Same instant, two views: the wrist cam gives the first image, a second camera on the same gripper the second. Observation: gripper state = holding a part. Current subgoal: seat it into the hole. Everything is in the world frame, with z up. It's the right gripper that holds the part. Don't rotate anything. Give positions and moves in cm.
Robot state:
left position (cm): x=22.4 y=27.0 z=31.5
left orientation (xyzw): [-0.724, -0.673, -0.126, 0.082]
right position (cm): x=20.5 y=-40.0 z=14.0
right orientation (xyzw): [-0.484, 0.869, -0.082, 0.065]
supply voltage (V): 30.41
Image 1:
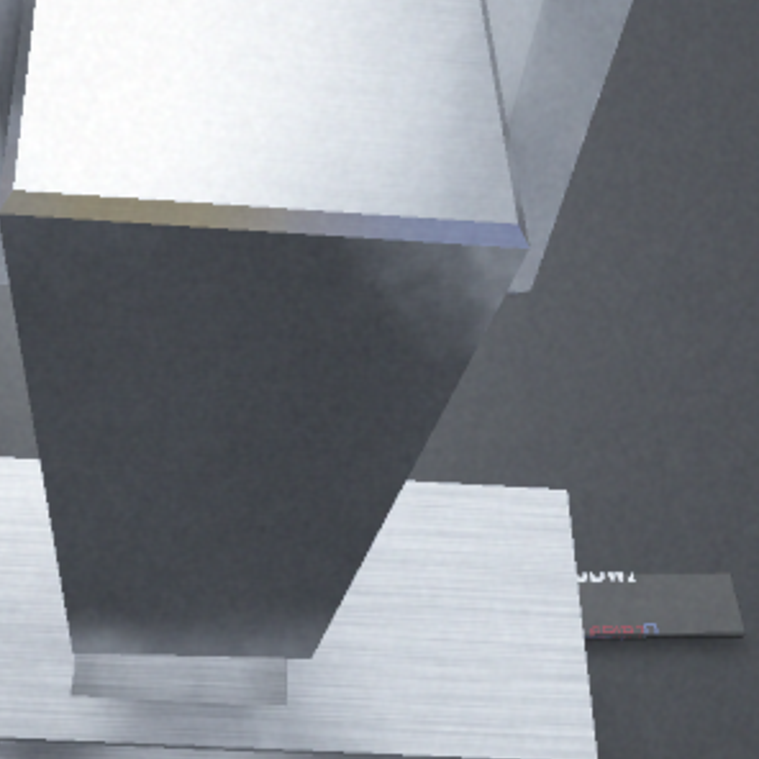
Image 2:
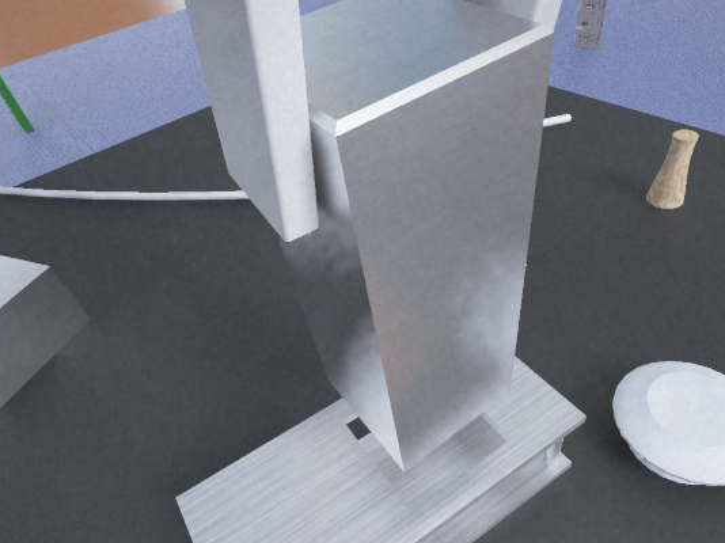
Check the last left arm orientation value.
[-0.724, -0.673, -0.126, 0.082]

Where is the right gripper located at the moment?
x=20.5 y=-40.0 z=14.0

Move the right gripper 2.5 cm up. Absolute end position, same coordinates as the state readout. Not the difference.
x=20.5 y=-40.0 z=16.5
